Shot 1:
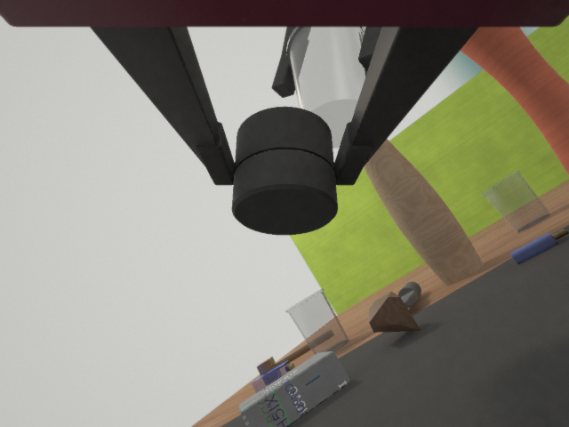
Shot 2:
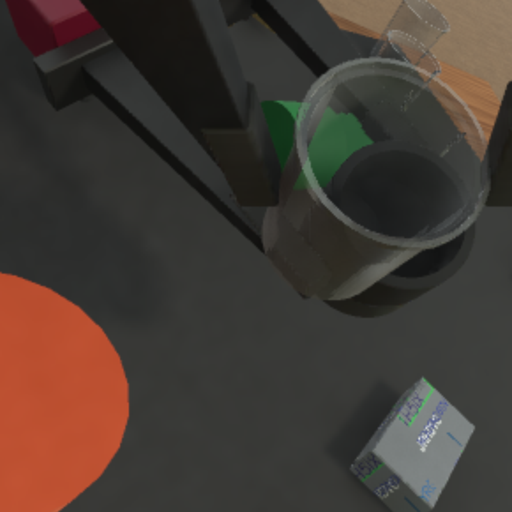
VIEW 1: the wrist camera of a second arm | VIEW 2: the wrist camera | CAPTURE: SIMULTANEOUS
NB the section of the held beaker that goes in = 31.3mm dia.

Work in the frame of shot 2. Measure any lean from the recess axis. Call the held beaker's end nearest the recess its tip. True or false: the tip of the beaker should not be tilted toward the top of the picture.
False
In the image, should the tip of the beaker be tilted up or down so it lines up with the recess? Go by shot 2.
up
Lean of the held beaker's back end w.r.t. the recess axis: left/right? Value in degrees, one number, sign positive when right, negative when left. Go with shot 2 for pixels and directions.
1
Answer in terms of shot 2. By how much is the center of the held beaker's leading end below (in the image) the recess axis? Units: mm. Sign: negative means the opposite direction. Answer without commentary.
10.2
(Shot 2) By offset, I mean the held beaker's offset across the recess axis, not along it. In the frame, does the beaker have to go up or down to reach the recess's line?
It has to go up in the frame.
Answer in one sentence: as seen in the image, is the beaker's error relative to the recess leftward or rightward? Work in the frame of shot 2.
Its error is leftward.
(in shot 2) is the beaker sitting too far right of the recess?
no
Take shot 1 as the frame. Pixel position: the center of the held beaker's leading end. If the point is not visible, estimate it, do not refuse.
(339, 125)
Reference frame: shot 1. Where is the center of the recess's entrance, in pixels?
(284, 140)
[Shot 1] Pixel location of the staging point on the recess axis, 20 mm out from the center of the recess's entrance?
(283, 105)
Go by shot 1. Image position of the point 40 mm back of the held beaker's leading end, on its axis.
(328, 59)
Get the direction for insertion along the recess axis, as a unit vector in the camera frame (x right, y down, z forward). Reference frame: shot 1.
[0.01, 0.89, -0.46]
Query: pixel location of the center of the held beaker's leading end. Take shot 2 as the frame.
(325, 238)
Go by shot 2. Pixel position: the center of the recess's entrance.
(404, 212)
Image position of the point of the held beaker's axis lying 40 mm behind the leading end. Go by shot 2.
(384, 165)
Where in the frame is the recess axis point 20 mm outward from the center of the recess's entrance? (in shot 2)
(435, 184)
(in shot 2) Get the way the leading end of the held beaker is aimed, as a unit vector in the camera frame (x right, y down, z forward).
[-0.34, 0.32, 0.89]
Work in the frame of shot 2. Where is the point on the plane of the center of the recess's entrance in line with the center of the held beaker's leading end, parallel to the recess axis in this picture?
(323, 241)
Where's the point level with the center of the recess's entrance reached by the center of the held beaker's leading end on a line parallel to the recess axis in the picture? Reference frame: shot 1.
(339, 130)
